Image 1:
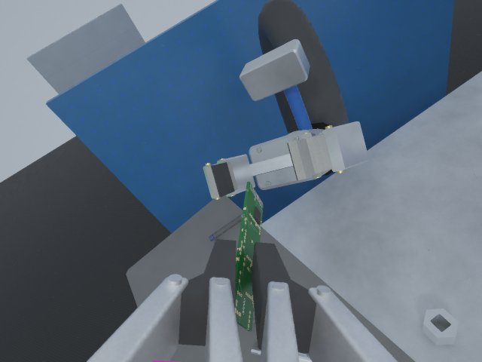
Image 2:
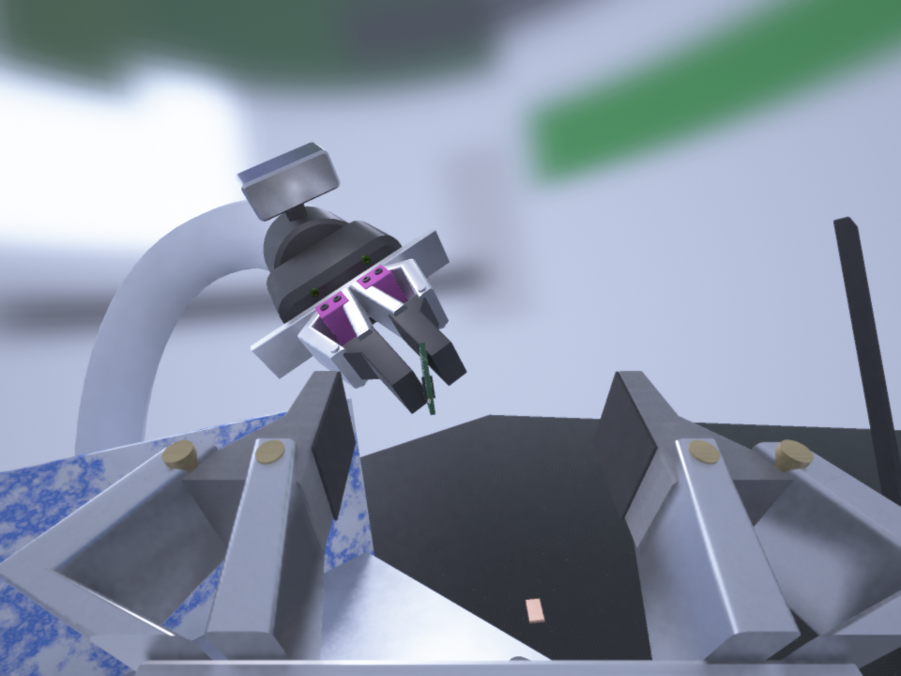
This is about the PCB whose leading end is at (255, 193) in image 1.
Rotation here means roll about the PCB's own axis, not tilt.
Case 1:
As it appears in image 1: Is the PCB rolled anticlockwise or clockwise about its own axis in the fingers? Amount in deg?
28° anticlockwise
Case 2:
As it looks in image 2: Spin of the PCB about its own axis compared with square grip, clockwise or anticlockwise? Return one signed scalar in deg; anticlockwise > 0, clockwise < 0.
-28
